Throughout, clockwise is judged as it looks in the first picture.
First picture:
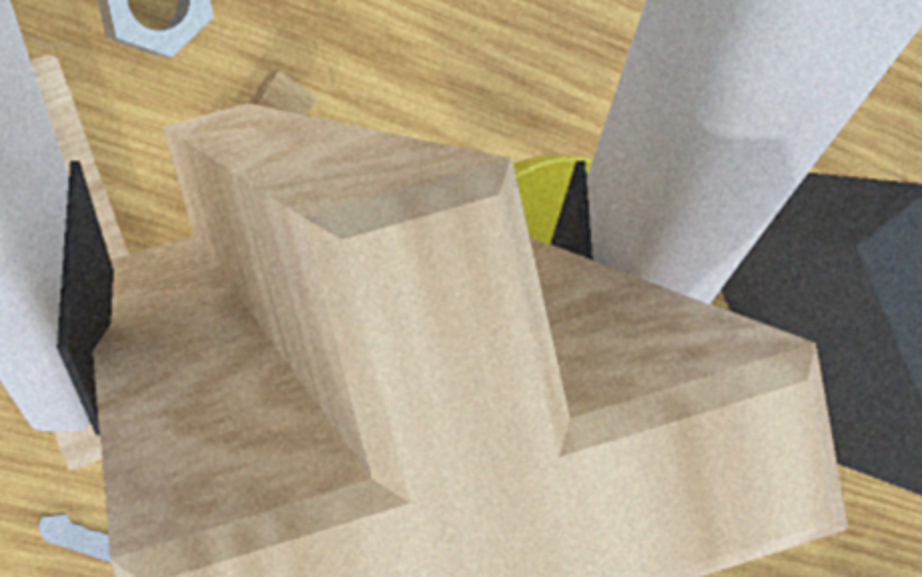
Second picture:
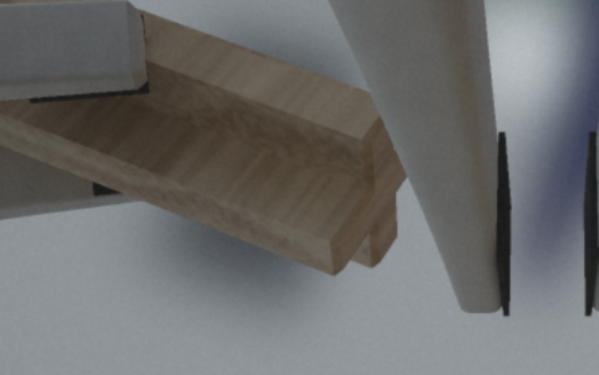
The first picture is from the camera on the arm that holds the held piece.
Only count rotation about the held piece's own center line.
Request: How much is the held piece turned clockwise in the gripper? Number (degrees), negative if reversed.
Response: -15
